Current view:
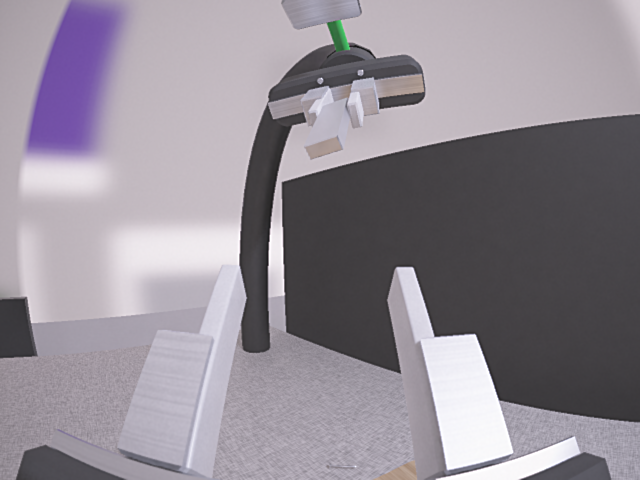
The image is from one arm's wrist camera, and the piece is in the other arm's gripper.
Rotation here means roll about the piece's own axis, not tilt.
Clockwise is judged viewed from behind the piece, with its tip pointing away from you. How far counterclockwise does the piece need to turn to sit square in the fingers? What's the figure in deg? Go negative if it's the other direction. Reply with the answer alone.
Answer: 8
